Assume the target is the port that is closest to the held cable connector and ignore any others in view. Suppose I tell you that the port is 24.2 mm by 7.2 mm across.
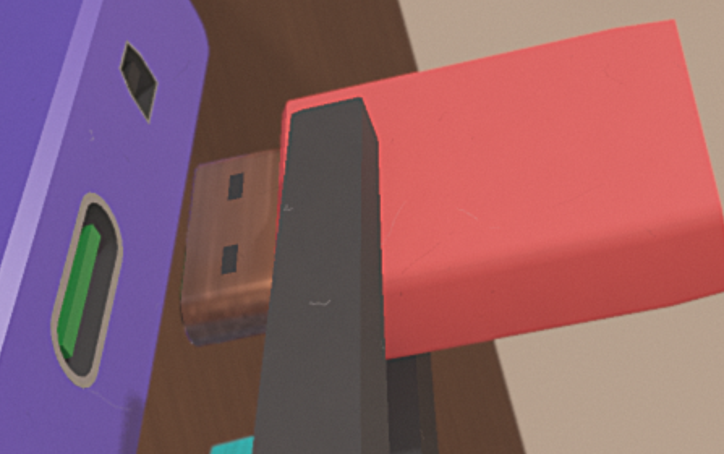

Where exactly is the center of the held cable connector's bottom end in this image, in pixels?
x=197, y=252
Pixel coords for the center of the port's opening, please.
x=88, y=285
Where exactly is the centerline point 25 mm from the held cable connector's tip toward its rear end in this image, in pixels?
x=430, y=204
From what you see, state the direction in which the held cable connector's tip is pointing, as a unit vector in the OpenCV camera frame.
[-0.96, 0.20, 0.20]
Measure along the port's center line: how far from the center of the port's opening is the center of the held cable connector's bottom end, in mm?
14 mm
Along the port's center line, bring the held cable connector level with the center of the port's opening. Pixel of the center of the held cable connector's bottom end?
x=76, y=288
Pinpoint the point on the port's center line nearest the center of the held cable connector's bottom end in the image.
x=208, y=250
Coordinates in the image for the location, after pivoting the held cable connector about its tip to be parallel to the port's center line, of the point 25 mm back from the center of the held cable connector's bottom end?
x=422, y=185
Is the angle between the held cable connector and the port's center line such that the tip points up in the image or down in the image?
Up
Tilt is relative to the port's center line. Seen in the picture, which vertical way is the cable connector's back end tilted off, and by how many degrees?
Down, 5°
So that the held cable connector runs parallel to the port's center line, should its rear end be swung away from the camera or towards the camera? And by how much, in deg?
4° towards
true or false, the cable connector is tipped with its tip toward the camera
true
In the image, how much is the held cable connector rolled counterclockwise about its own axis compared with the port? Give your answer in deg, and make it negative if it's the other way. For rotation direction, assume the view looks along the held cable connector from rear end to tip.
+4
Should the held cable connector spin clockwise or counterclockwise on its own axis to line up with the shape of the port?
Clockwise
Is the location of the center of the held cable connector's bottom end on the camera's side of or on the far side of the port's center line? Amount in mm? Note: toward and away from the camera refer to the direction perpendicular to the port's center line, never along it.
3 mm to the camera's side
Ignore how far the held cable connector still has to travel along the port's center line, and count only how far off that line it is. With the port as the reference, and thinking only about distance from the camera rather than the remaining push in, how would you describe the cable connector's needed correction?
Further from the camera
